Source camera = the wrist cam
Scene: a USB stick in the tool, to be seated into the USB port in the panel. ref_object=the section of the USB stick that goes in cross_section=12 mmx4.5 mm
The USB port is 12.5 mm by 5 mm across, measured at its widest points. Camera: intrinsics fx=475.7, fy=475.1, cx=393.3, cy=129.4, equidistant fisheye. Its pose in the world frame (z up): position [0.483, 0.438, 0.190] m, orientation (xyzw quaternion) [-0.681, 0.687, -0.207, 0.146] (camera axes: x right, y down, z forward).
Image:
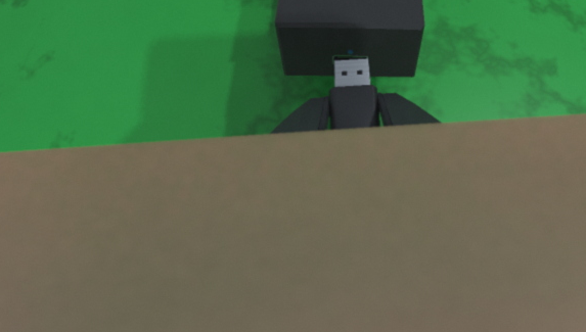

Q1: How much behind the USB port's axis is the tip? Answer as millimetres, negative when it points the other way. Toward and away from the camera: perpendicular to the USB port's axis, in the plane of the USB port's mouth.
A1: -7.9
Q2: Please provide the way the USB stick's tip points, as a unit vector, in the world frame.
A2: [1.00, 0.07, 0.03]
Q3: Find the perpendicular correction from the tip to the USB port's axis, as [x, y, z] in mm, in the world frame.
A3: [0.0, 0.5, -7.9]
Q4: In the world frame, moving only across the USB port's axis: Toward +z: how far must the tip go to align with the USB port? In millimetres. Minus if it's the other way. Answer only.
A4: -7.9
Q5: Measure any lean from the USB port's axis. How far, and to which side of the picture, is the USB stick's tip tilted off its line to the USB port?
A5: 4° to the left
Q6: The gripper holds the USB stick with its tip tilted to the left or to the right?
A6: The tip is tilted to the left.
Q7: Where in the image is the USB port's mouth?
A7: x=350, y=60
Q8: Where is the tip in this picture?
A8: x=351, y=63
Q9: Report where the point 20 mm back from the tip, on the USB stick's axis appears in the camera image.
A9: x=354, y=112
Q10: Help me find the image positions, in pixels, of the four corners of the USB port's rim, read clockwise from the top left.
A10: x=333, y=56, x=367, y=56, x=366, y=64, x=333, y=64
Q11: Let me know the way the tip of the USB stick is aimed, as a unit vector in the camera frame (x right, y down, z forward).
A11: [-0.09, -0.89, 0.45]
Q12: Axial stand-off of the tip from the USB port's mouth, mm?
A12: 7.2 mm
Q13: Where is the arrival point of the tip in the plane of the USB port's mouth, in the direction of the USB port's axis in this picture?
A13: x=351, y=47
